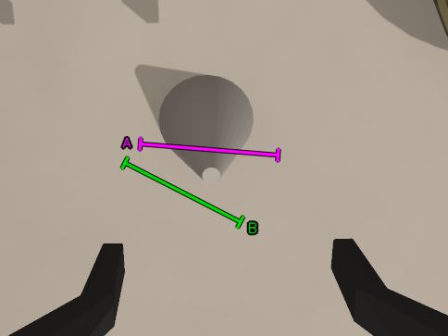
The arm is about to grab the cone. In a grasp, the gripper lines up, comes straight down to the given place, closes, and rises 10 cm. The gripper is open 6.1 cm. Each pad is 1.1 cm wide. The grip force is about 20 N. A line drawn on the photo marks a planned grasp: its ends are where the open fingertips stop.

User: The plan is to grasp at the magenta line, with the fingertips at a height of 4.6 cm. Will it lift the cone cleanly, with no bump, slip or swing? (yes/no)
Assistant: yes
